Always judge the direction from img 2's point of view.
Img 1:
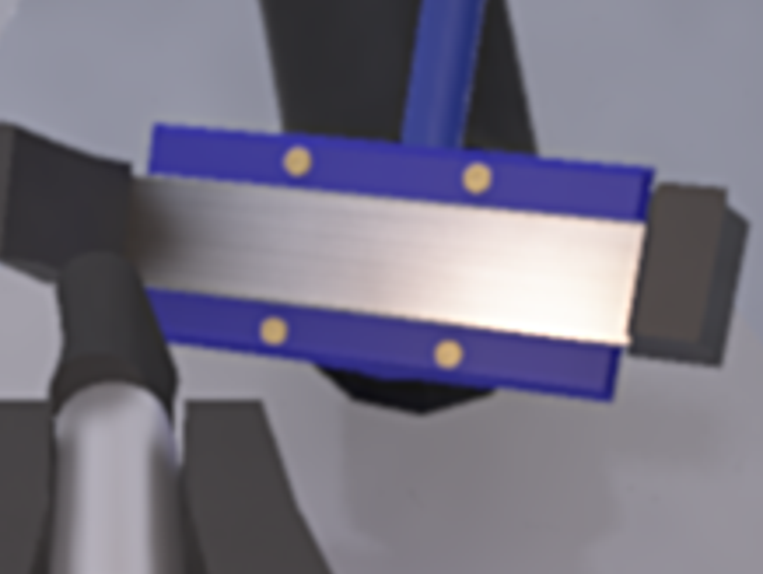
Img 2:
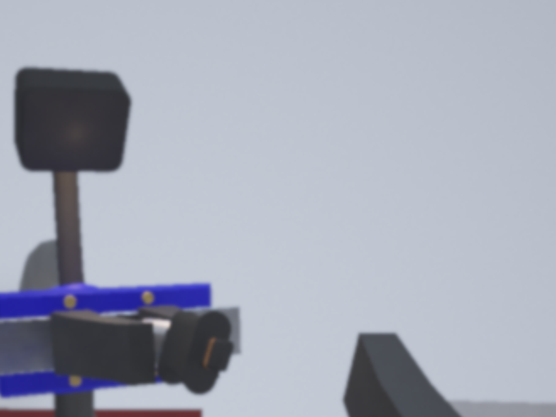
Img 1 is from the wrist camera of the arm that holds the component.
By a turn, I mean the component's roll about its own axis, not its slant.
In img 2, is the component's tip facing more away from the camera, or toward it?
Toward

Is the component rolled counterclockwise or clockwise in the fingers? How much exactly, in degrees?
20° clockwise
